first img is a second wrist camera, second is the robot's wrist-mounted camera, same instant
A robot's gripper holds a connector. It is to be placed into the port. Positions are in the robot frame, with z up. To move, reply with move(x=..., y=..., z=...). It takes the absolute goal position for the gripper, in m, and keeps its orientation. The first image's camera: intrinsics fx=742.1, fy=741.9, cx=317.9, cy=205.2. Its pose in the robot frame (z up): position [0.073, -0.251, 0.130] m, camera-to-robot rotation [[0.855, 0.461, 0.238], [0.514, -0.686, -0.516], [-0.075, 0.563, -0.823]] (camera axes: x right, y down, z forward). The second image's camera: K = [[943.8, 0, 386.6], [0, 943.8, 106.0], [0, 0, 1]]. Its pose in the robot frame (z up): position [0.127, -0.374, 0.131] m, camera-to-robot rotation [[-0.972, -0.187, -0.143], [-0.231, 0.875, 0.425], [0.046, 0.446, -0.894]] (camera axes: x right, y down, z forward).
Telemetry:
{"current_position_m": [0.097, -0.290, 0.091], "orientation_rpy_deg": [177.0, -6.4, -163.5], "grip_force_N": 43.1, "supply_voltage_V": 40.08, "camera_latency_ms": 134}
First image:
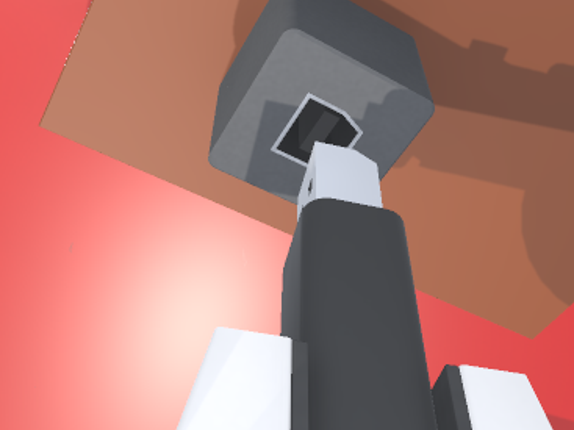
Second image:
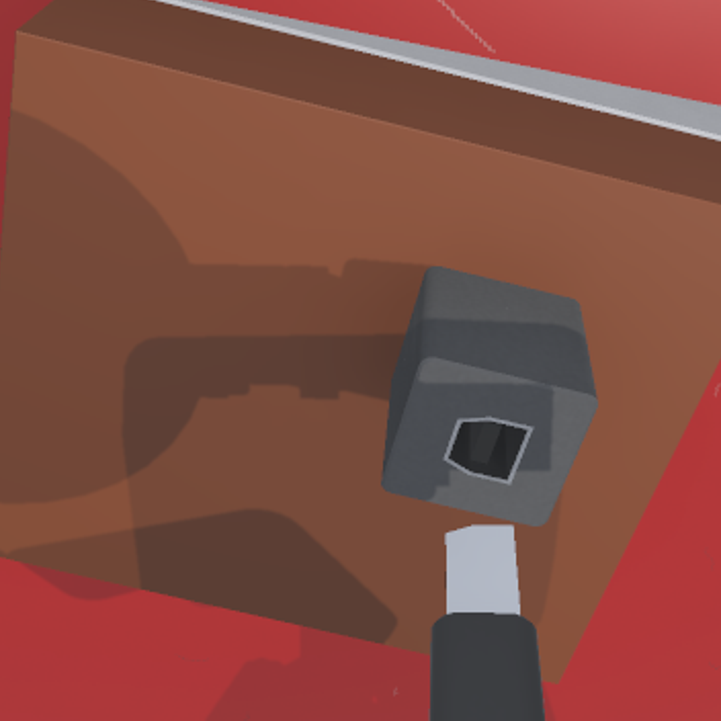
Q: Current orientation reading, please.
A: [177.0, -6.4, -163.5]
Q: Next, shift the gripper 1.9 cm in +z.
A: move(x=0.097, y=-0.290, z=0.110)
